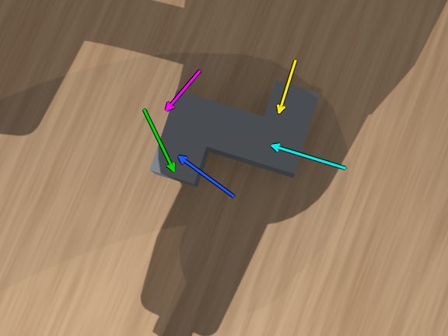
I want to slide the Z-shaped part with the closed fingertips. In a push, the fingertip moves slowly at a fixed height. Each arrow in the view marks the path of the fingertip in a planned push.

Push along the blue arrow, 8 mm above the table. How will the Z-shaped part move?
It slides, and turns clockwise by about 20° (seen from above).
